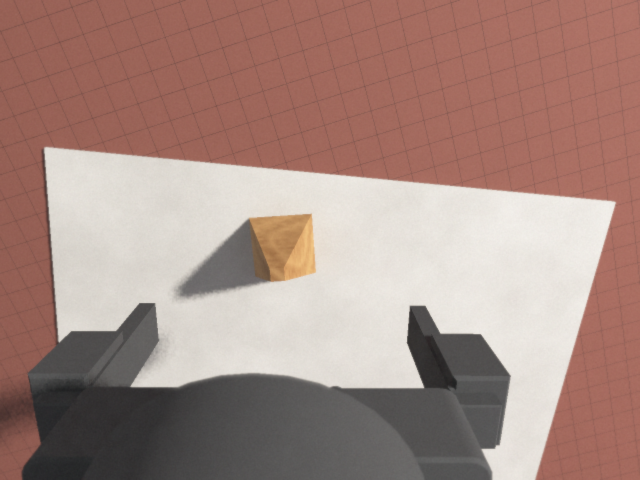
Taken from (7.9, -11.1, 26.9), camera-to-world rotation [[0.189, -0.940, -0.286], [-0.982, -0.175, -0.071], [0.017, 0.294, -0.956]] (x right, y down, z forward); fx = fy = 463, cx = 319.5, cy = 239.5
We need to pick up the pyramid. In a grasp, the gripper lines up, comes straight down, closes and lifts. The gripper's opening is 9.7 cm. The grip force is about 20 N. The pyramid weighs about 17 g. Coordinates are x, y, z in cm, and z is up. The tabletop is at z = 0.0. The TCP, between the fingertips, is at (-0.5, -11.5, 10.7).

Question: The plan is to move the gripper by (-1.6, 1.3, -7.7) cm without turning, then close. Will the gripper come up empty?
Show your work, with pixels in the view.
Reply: Open fingertips: (175, 279) and (350, 280)
Their height above the table: 3.0 cm
Way in: clear.
The fingers overlap it by 1.8 cm from their tips.
Width at the pads: 1.8 cm
Once gripped, the pads press on it about 20° from head-on.
Weight: about 17 g
Center of mass: (281, 253), 0.6 cm horizontally from the middle of where it's gripped
The pads can hold that.
Answer: No.

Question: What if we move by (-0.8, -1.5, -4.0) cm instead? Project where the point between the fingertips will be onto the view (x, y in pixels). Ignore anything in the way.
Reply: (317, 304)

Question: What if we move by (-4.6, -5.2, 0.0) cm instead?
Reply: (385, 438)

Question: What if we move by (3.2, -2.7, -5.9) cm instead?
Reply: (355, 218)

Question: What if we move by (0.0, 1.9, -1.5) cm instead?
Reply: (239, 297)

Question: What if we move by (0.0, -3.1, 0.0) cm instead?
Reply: (362, 335)

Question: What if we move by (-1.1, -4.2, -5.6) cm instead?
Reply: (367, 303)
